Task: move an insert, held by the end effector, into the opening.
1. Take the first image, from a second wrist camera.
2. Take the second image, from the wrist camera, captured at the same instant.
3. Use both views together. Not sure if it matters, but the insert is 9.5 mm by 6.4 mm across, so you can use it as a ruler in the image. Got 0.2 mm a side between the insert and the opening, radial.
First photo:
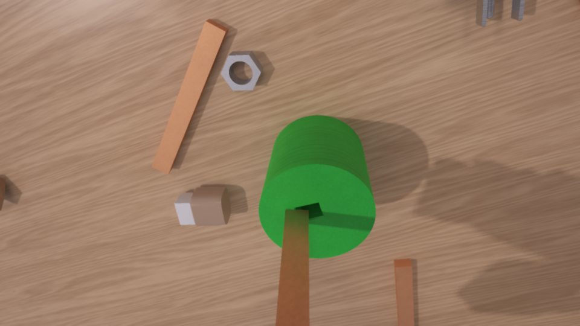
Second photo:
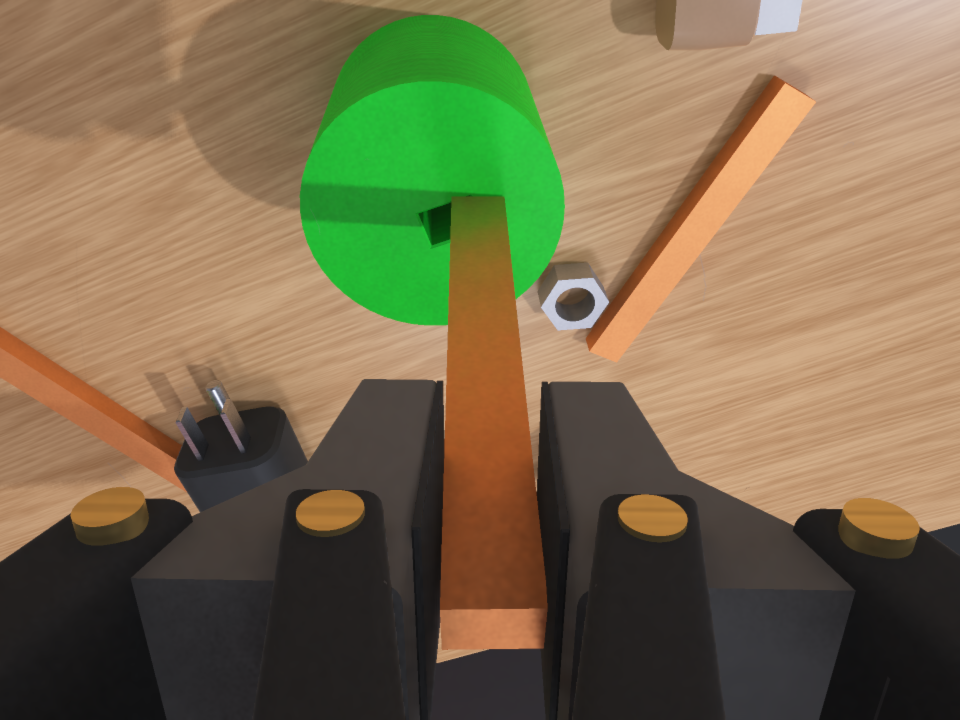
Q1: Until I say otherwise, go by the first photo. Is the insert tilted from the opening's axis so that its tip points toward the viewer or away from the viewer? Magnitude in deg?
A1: 1° away
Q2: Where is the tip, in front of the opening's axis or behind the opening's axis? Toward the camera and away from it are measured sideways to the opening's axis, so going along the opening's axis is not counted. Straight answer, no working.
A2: behind
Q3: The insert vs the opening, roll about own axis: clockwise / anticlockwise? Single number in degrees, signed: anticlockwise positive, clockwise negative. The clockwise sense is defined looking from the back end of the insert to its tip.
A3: -19
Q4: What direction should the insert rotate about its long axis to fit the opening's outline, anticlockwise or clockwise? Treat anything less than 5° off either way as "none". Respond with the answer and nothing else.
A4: anticlockwise
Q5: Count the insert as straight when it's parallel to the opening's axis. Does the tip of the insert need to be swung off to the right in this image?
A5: Yes.
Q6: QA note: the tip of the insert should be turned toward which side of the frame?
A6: Right
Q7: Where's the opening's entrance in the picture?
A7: [309, 212]
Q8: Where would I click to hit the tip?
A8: [296, 216]
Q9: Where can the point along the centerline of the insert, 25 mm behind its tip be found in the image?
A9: [295, 258]
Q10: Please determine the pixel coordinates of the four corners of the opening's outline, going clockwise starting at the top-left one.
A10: [295, 208], [318, 203], [323, 216], [300, 221]
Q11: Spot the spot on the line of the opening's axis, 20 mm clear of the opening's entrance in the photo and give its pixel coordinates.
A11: [307, 245]
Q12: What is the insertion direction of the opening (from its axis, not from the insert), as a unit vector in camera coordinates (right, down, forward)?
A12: [0.07, -0.49, 0.87]
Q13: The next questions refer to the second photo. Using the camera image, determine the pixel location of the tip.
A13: [477, 212]
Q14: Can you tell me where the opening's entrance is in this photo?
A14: [450, 222]
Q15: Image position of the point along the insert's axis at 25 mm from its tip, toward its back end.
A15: [480, 285]
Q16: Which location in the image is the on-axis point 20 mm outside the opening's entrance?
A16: [452, 278]
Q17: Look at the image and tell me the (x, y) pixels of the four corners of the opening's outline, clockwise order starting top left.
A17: [418, 214], [470, 197], [482, 230], [431, 246]
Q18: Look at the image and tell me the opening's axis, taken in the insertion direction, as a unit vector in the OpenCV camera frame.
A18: [-0.05, -0.60, 0.80]
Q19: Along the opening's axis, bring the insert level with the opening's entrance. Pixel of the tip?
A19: [477, 212]
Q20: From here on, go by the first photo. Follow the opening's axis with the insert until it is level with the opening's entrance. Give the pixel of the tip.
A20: [296, 215]
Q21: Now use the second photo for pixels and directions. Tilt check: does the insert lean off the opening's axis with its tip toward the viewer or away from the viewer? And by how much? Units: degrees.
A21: 1° toward
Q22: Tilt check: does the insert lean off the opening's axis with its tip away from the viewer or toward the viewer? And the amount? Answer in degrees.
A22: 1° toward
